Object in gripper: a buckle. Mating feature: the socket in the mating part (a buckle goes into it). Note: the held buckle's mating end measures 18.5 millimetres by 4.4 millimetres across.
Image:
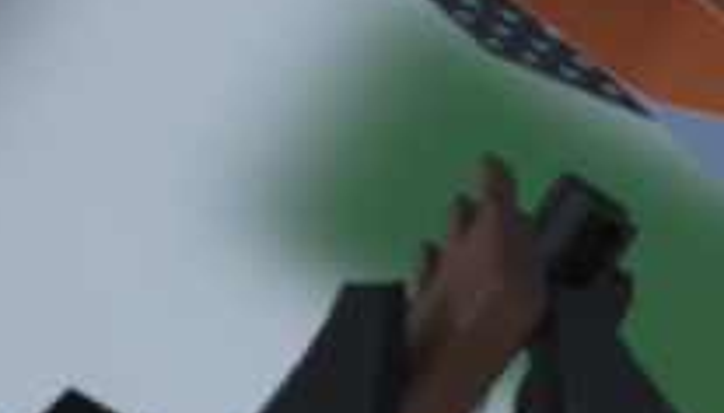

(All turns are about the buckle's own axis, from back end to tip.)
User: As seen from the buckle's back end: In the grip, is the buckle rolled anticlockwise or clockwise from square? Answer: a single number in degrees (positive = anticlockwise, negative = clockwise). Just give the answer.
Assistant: -31
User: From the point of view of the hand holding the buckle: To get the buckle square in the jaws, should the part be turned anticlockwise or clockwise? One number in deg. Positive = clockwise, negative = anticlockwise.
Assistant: -31
